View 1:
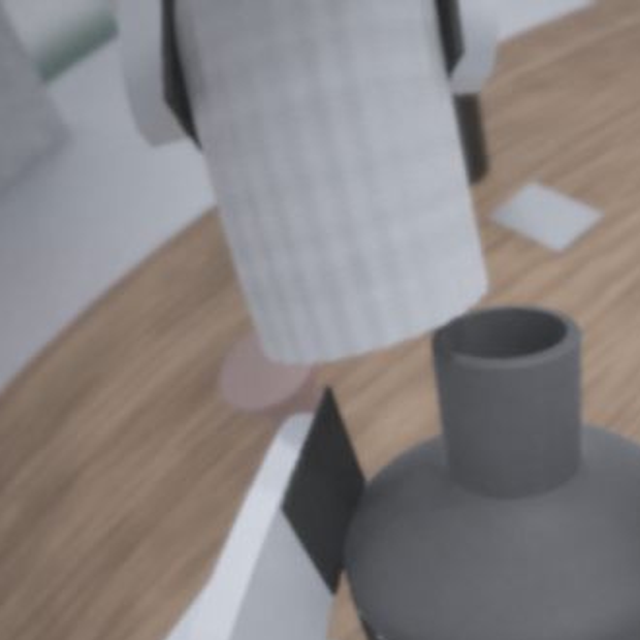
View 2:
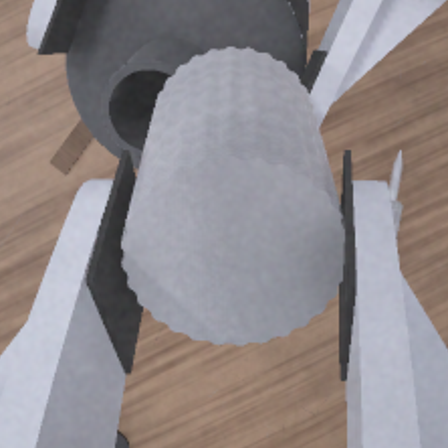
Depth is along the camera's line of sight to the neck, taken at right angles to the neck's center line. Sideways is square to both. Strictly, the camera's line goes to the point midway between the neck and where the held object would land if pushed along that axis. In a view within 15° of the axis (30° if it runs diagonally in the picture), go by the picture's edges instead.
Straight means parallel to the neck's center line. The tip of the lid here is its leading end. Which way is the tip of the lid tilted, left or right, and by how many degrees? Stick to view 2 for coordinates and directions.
Left, 8 degrees
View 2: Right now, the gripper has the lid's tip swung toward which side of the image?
Left
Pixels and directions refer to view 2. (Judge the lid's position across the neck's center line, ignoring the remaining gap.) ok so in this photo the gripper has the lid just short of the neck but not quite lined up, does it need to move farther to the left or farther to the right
farther to the left
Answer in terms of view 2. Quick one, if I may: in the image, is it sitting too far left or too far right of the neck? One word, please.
right
